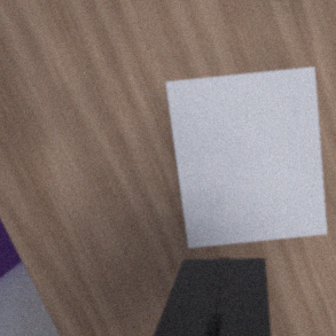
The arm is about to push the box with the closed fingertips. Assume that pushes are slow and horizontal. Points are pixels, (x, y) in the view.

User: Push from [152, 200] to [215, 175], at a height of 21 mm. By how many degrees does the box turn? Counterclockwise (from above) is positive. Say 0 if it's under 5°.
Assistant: 0
